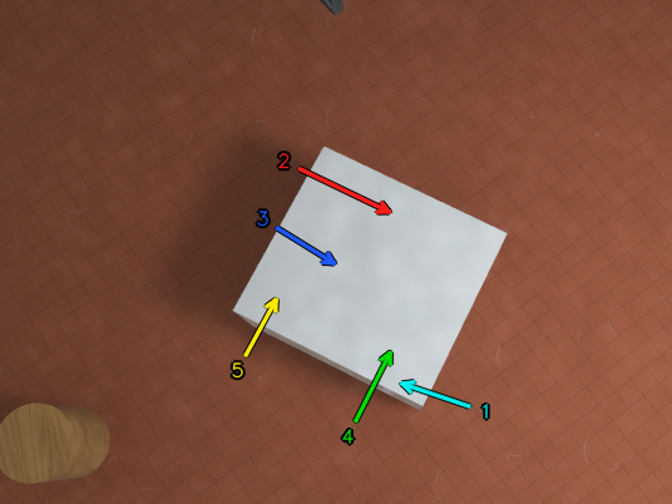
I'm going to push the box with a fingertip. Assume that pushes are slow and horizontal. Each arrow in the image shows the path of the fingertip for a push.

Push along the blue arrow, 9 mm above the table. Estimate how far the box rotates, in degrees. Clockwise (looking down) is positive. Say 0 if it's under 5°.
0
